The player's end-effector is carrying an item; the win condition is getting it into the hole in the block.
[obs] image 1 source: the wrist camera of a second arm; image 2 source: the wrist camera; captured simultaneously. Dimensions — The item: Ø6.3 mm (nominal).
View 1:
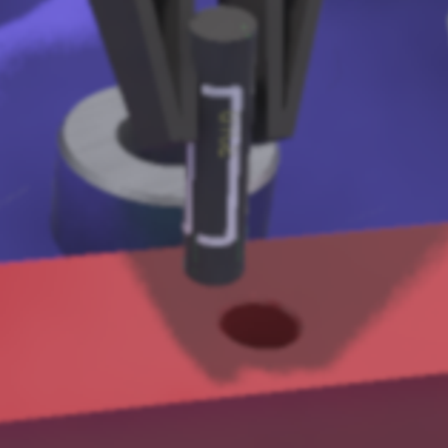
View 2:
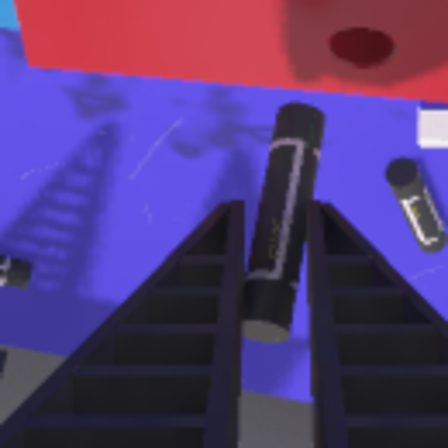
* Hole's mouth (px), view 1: (259, 323)
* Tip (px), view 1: (213, 268)
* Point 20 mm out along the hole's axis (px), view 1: (284, 164)
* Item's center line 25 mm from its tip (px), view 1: (221, 57)
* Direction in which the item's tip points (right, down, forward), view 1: [0.01, 0.78, 0.63]
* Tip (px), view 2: (301, 115)
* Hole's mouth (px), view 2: (361, 48)
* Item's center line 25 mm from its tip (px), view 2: (267, 301)
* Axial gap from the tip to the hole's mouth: 9.5 mm
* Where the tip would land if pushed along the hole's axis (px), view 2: (306, 53)
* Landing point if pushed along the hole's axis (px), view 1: (203, 341)

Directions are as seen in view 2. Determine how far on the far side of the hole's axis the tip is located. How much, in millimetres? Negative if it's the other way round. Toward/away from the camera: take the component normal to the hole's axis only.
1.8

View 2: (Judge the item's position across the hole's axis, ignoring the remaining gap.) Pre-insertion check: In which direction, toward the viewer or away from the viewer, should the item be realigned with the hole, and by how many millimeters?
Toward the viewer, 1.8 mm

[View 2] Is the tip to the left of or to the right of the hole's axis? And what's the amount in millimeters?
Left, 7.0 mm

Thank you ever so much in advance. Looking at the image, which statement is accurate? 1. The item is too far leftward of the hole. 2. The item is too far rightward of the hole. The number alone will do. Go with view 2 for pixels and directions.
1

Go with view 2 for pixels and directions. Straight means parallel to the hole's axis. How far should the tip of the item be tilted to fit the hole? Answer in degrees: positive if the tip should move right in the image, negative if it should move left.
-5°

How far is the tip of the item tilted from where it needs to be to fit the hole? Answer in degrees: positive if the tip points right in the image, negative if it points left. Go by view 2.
+5°
